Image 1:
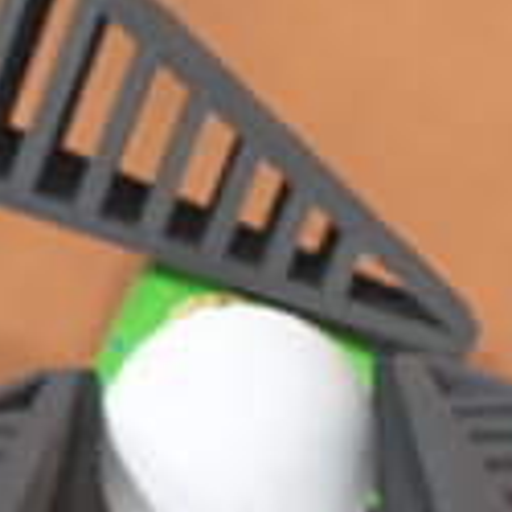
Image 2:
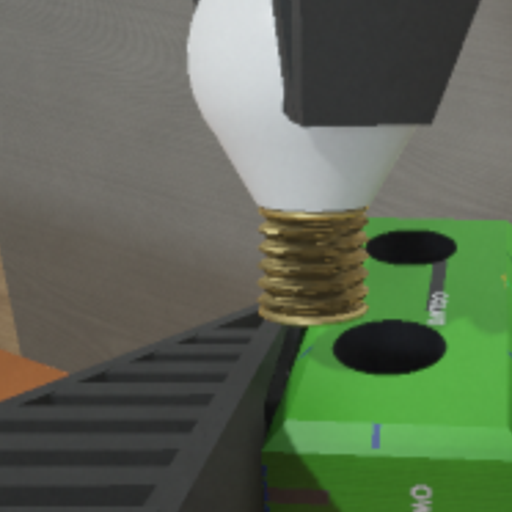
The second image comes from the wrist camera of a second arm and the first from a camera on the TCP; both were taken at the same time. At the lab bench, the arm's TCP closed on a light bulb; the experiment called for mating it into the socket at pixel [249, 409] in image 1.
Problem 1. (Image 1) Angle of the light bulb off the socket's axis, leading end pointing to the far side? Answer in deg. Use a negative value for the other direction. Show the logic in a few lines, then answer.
Leading end at (213,343)
30 mm back along its center line: (242,461)
If it were straight, that would be at (178,431)
The difference has a component of 11.8 px to the far side
At about 10.71 px/mm, that's 11.8 / 10.71 = 1.1 mm
Its rear end leans asin(1.1 / 30) = 2° that way, so its leading end points to the near side
=> -2

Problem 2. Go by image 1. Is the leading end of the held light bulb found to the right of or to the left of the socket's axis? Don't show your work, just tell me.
Left

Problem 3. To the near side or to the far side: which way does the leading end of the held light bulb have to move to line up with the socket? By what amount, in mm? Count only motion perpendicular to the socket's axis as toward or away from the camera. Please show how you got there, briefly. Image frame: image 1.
Image 1: leading end at (213,343), socket at (249,409)
Image 2: leading end at (313,313), socket at (389,346)
Let g be the gap along the axis, d the offset away from image 1's camera, and s the offset to the right in image 1
s ≈ -6.1 mm
In image 1 it looks -5.9 mm out along the axis: 0.31 g + 0.95 d + 0.05 s = -5.9
In image 2 it looks 3.7 mm out along the axis: 0.88 g + 0.02 d + 0.48 s = 3.7
Solving: g = 7.7 mm, d = -8.4 mm
=> Far side, 8.4 mm

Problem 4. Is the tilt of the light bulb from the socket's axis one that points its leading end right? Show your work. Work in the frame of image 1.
Leading end at (213,343)
30 mm back along its center line: (242,461)
If it were straight, that would be at (178,431)
The difference has a component of 70.8 px right
At about 11.2 px/mm, that's 70.8 / 11.2 = 6.3 mm
Its rear end leans asin(6.3 / 30) = 12° that way, so its leading end points left
=> No
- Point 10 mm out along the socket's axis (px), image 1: (241,437)
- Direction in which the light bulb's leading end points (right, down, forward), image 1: [-0.16, -0.26, 0.95]
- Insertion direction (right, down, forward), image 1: [0.03, -0.16, 0.99]
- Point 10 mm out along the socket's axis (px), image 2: (388,267)
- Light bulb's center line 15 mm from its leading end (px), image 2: (313,174)
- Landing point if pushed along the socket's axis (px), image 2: (316,376)
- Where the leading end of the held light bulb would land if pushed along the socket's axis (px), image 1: (220,325)

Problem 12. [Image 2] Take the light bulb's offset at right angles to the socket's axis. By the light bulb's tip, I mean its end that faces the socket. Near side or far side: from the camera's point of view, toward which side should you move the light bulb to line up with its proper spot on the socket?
Far side

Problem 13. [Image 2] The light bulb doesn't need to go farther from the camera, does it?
Yes, it does.
